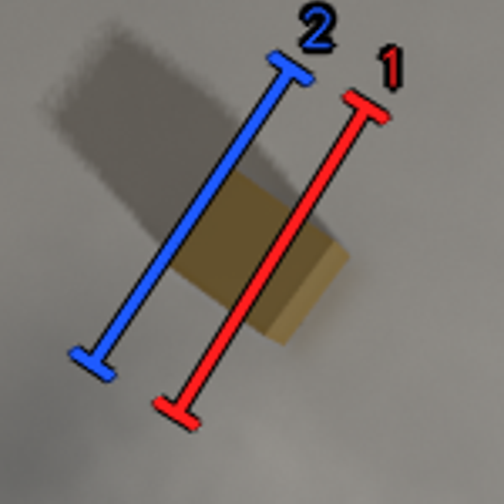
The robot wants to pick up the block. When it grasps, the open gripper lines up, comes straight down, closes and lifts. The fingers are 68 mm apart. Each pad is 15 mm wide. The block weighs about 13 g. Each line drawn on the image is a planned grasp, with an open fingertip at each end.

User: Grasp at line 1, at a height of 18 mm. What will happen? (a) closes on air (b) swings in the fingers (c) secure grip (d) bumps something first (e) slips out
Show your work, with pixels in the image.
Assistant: Open fingertips: (176, 413) and (366, 107)
Way in: clear.
The fingers overlap it by 9 mm from their tips.
Width at the pads: 22 mm
Once gripped, the pads press on it head-on.
Weight: about 13 g
Center of mass: (256, 257), 3 mm horizontally from the middle of where it's gripped
The pads can hold that.
Answer: c
